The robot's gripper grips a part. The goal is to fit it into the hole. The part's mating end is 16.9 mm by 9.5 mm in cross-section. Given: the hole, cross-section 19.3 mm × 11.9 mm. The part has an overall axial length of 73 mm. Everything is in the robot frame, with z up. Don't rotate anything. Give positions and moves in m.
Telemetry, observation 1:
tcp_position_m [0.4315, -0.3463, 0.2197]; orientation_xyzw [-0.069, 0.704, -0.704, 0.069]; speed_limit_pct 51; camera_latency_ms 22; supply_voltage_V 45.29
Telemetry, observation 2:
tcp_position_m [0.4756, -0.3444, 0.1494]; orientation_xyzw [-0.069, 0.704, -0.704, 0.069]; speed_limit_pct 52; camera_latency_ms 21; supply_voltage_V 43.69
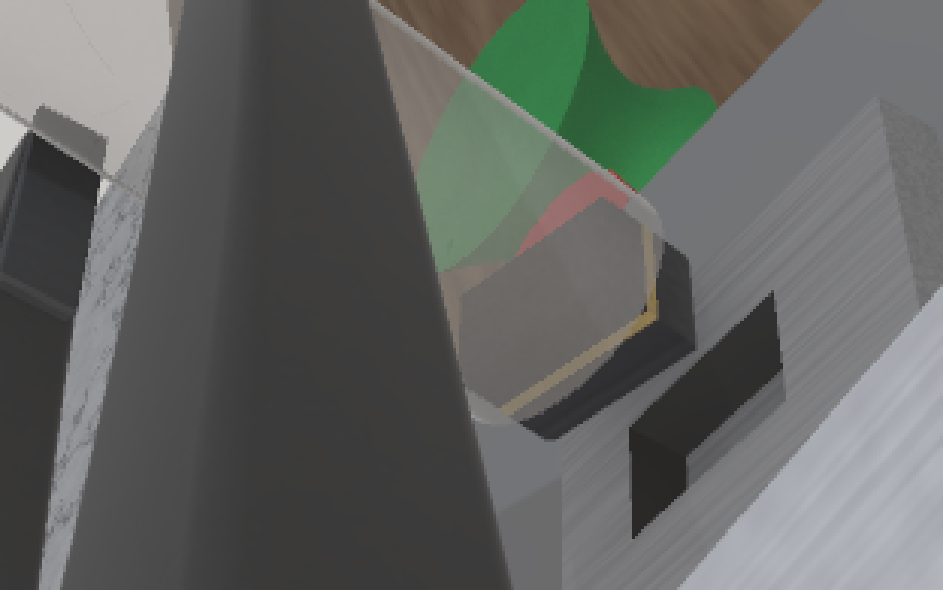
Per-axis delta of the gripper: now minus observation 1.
[0.0441, 0.0019, -0.0703]
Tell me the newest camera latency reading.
21 ms
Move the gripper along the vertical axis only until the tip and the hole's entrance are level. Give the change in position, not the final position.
[0.0000, 0.0000, -0.0034]
